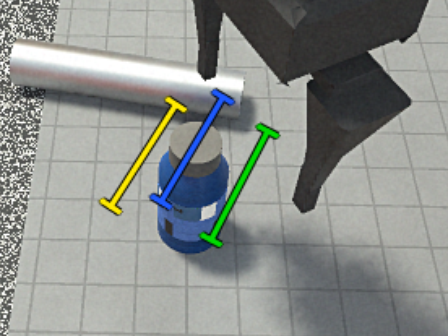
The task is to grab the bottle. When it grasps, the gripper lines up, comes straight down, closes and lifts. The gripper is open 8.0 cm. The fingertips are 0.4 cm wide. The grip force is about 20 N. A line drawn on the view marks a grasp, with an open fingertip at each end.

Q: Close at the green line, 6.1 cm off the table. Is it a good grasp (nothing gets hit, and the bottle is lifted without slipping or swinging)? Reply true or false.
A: false
